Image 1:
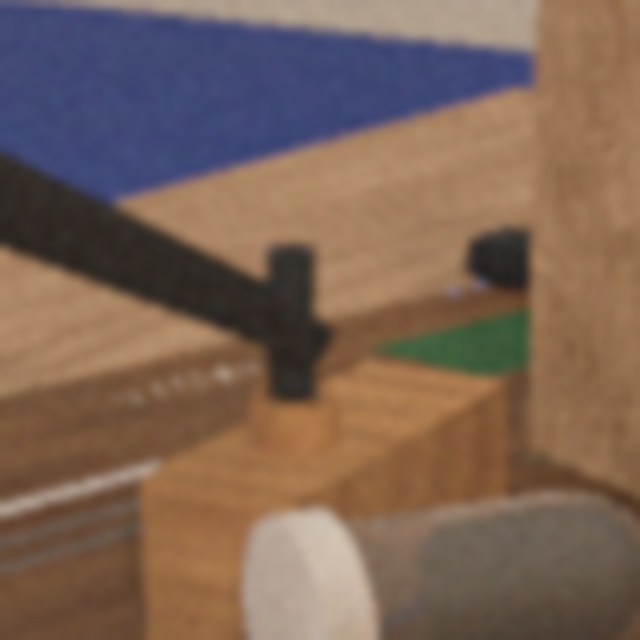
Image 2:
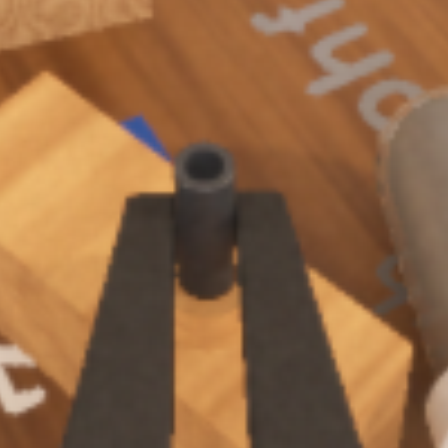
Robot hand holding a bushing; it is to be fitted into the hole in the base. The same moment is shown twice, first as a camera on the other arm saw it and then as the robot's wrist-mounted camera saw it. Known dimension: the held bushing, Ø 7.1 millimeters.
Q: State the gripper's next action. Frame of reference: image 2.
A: It's lined up and straight, so slide it straight in.
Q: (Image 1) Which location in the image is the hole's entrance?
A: (293, 394)
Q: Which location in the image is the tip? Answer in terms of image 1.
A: (293, 393)
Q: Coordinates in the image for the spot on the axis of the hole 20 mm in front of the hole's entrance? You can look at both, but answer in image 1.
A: (291, 254)
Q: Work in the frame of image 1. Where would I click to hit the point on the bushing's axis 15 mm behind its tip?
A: (291, 289)
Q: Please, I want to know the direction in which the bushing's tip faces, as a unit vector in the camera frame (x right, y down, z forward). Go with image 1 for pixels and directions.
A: [-0.04, 0.94, 0.34]
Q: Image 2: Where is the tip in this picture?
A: (206, 272)
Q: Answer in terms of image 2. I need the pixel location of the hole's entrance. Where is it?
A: (206, 273)
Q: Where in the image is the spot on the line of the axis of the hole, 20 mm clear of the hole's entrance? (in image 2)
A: (204, 170)
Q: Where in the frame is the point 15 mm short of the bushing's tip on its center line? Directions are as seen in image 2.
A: (204, 196)
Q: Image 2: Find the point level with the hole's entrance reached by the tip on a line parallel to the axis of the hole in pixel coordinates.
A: (206, 273)
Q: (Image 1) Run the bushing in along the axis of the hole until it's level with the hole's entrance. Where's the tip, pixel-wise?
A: (293, 394)
